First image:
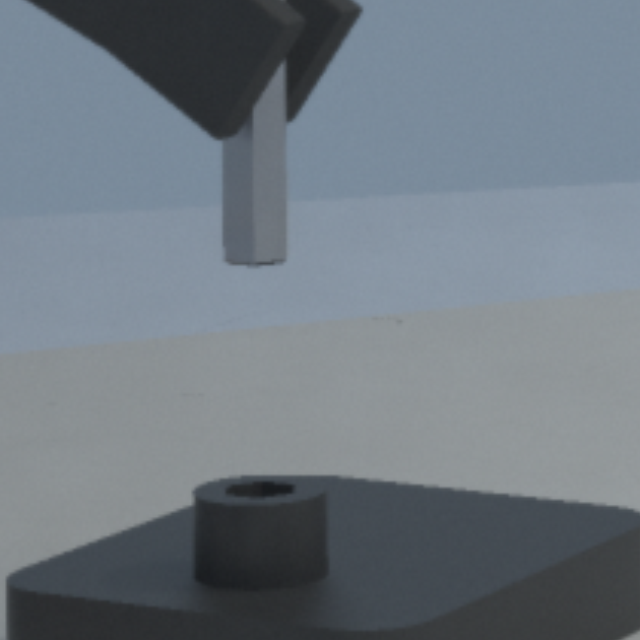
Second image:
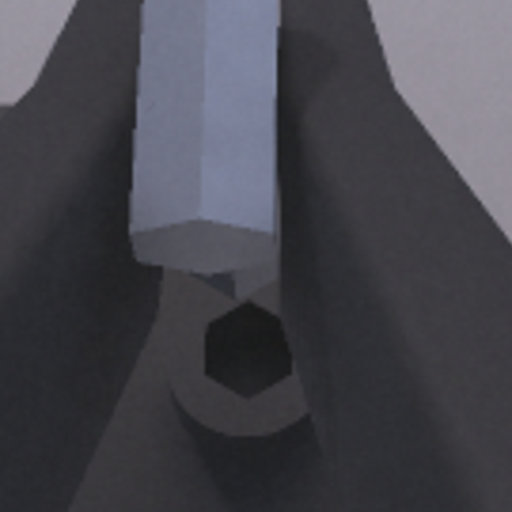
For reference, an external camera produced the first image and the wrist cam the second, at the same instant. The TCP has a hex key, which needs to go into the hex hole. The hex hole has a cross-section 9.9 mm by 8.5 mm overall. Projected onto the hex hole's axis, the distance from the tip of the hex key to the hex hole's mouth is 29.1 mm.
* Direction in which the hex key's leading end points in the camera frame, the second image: [0.00, 0.54, 0.84]
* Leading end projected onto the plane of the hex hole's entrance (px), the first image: (259, 489)
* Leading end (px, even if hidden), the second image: (237, 250)
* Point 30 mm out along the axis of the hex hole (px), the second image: (238, 245)
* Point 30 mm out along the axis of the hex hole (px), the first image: (256, 253)
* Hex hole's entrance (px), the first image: (260, 489)
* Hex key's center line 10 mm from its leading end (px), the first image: (255, 181)
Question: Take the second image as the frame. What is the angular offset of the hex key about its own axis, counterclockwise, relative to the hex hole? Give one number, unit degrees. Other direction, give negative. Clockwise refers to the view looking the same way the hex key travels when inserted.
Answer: 0.0
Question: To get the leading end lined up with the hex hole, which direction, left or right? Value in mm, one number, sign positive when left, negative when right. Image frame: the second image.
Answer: -0.1
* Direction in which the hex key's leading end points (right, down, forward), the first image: [0.00, 0.99, 0.11]
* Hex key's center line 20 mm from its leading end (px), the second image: (228, 156)
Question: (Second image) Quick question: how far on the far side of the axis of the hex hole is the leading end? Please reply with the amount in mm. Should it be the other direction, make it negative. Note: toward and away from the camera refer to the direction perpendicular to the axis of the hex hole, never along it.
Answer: -0.1
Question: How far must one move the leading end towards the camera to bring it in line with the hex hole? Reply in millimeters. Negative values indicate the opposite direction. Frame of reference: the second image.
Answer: -0.1
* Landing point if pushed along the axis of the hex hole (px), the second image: (248, 350)
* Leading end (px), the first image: (256, 261)
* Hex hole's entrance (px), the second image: (248, 349)
